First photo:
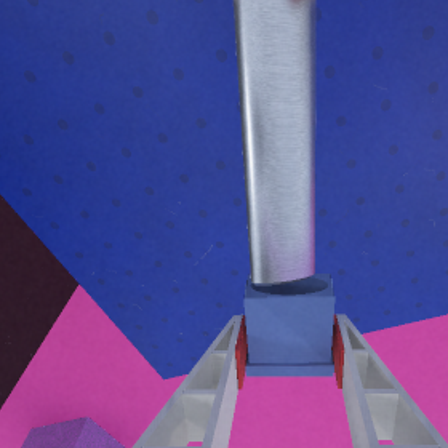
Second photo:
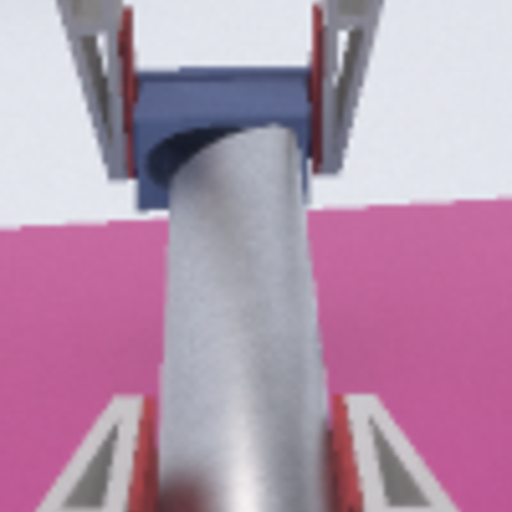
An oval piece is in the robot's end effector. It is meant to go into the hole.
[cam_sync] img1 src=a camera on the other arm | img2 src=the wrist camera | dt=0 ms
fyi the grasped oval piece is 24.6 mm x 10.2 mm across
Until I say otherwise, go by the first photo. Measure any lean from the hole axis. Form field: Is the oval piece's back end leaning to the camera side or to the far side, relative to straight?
The back end leans 12° to the far side.

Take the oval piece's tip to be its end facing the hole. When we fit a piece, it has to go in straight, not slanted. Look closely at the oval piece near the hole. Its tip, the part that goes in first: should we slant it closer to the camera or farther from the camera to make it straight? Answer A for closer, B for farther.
B

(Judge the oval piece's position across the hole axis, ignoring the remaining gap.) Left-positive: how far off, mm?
1.9 mm
